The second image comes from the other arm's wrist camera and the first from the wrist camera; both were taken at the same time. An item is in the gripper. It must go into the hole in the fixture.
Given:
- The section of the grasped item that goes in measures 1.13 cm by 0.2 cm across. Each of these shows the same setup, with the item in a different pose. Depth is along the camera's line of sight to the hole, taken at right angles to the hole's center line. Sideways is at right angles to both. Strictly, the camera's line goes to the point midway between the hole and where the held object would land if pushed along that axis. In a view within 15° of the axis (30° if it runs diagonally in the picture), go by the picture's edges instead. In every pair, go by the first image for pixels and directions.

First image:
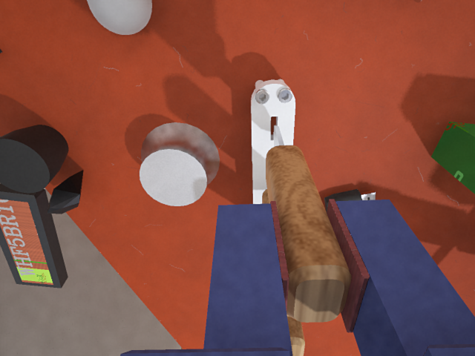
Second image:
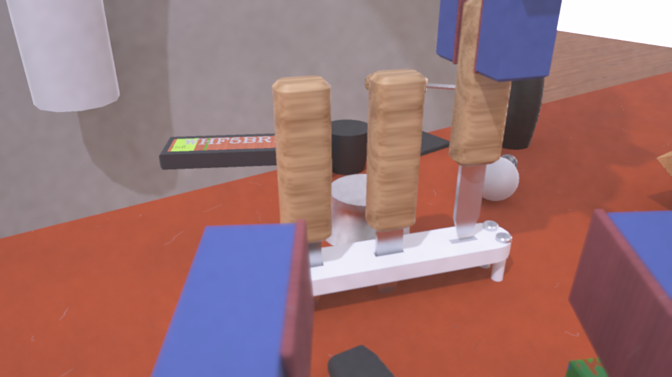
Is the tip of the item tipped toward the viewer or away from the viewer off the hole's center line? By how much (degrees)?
0 degrees
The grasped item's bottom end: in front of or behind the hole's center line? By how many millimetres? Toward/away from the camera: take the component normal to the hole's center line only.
0.0 mm
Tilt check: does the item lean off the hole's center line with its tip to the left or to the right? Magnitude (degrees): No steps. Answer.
0 degrees
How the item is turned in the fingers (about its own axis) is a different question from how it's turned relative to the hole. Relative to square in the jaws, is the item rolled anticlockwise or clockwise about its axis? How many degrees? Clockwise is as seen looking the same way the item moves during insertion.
0 degrees
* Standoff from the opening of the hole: 3.4 mm

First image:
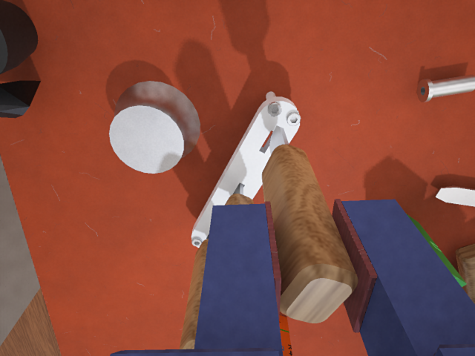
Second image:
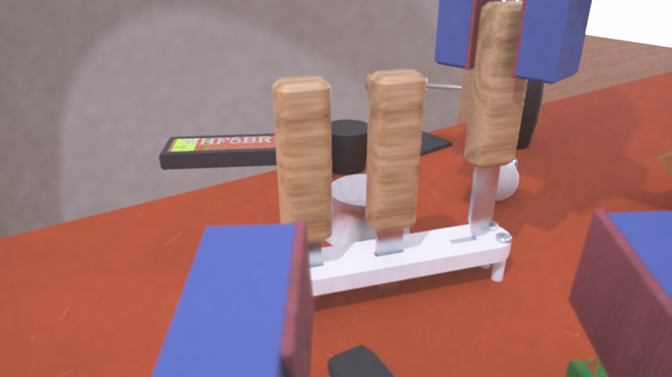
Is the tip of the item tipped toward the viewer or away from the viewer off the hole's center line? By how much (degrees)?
0 degrees
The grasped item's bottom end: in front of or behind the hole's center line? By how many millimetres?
In front, 5.7 mm
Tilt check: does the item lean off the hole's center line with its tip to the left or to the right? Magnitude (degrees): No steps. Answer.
0 degrees
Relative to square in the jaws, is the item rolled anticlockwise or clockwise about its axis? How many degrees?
Clockwise, 24 degrees
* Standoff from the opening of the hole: 1.7 mm

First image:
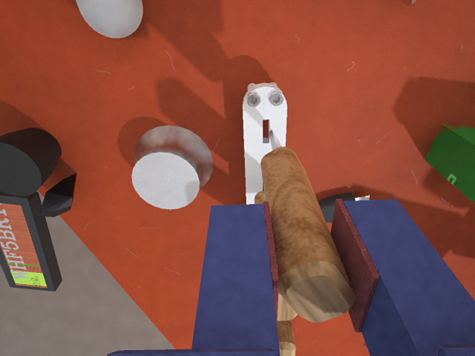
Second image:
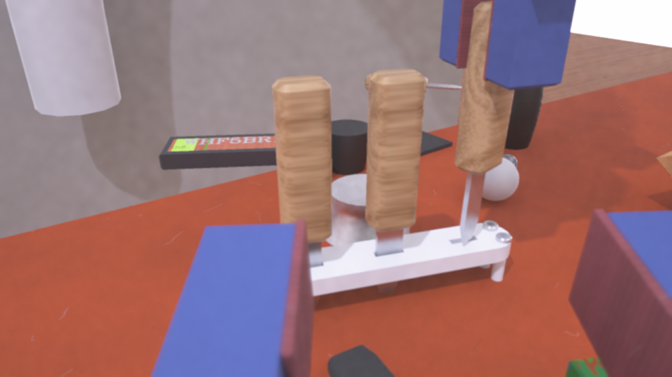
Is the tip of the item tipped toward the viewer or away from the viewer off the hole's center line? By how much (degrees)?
Away, 1 degree
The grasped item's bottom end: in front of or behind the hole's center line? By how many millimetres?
Behind, 1.8 mm
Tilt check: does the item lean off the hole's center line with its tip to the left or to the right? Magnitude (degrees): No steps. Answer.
0 degrees
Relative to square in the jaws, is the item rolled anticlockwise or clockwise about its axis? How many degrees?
Anticlockwise, 30 degrees
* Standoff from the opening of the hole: 2.3 mm

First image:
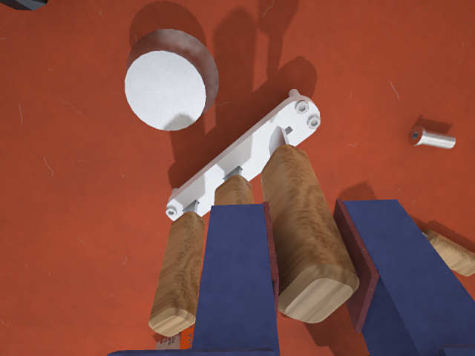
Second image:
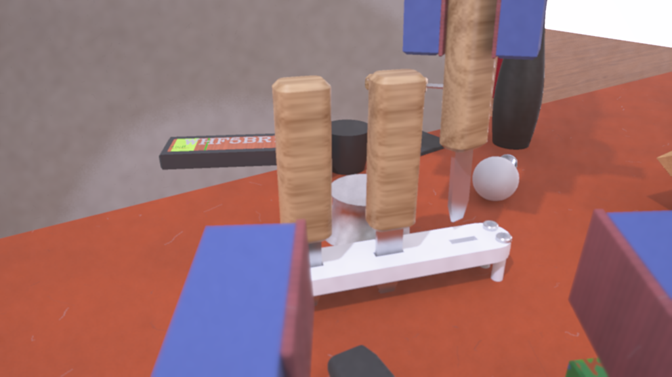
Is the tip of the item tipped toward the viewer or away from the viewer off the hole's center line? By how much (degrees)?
Away, 3 degrees
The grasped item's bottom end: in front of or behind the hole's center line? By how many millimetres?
In front, 6.7 mm
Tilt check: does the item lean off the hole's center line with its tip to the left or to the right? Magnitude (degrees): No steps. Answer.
Right, 1 degree
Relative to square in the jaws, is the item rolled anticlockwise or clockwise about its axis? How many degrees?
Clockwise, 30 degrees
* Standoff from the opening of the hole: 6.2 mm

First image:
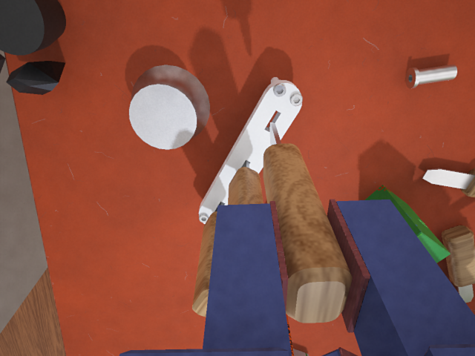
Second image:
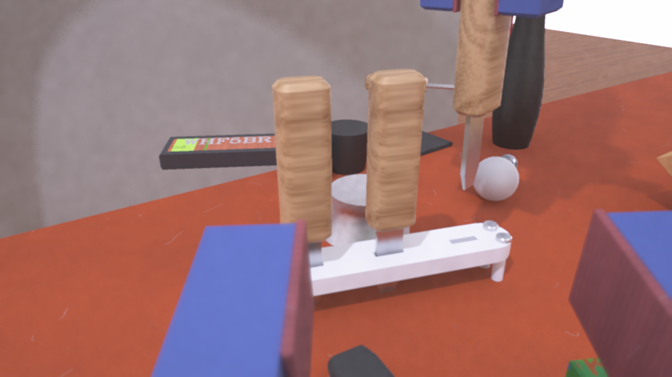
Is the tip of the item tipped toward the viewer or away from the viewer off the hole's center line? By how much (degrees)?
Toward, 3 degrees
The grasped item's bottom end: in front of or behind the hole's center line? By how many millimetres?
In front, 5.4 mm
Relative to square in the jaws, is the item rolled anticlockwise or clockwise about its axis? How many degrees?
0 degrees
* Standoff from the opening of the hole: 22.8 mm

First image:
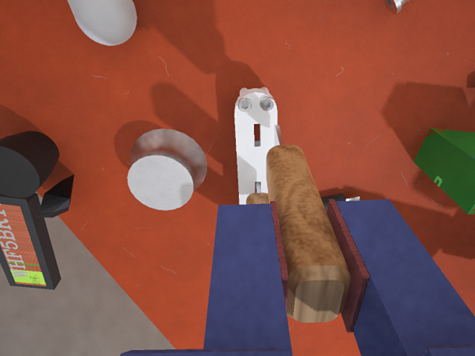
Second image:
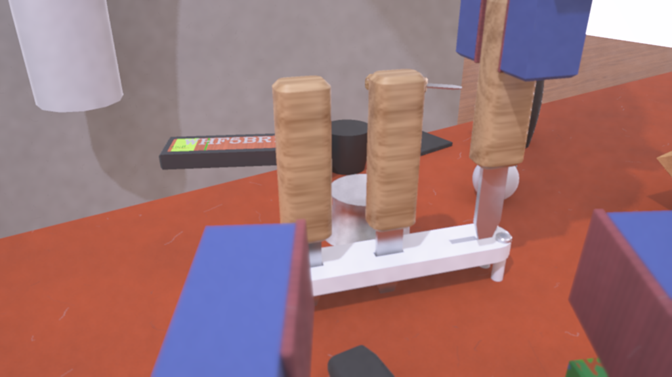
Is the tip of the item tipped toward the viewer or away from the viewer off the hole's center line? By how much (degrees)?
0 degrees
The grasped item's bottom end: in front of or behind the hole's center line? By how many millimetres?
In front, 2.9 mm
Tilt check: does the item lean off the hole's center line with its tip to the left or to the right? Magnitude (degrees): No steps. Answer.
0 degrees
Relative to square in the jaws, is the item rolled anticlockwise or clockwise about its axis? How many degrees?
0 degrees
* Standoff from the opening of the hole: 5.3 mm
